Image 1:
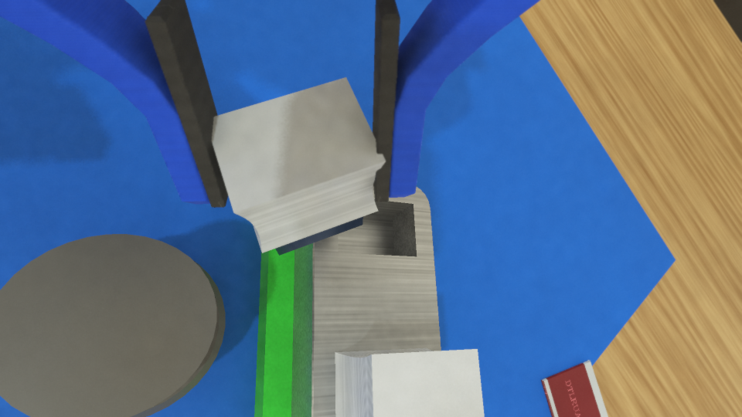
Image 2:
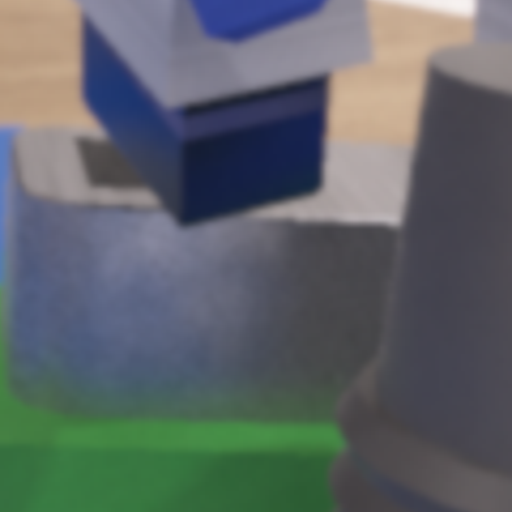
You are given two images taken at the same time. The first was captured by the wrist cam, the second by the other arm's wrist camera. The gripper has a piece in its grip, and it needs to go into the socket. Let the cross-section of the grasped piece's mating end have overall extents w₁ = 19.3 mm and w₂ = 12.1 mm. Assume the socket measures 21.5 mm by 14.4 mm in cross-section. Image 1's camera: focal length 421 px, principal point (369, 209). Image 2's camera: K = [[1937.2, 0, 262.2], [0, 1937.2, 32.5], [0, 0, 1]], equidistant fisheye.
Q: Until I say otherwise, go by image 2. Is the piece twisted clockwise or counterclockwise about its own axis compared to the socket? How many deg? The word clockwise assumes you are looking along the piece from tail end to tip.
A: counterclockwise, 19°
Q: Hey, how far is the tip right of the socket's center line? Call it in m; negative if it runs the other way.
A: +0.003
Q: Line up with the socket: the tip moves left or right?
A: left
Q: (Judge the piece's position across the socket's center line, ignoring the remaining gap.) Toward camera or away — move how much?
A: 18 mm away from the camera.
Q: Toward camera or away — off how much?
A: 18 mm toward the camera.
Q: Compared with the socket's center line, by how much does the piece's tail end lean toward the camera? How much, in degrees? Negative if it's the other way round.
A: +22
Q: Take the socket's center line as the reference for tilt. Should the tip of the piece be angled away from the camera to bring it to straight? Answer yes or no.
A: no
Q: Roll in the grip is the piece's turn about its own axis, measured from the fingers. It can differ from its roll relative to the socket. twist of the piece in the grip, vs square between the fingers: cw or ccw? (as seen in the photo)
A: ccw
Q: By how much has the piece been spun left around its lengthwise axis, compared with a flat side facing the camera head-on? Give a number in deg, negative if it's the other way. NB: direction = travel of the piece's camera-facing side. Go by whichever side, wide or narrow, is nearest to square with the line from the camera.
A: -26
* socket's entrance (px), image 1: (377, 226)
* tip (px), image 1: (312, 217)
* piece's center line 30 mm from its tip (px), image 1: (296, 149)
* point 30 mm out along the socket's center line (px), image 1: (443, 188)
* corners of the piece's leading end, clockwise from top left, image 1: (266, 208), (341, 182), (360, 225), (281, 254)
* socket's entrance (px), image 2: (161, 165)
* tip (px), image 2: (197, 151)
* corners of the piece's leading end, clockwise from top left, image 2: (86, 109), (213, 82), (316, 195), (180, 229)
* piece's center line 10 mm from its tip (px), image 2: (201, 42)
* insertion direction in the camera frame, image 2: [-0.09, 0.99, 0.13]
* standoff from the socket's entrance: 0.005 m
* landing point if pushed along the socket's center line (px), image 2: (192, 214)
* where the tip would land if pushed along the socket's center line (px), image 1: (306, 223)
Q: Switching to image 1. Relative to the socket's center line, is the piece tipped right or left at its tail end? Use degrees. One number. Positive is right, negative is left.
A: -21
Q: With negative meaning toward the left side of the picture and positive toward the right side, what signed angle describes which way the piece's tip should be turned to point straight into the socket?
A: -21°
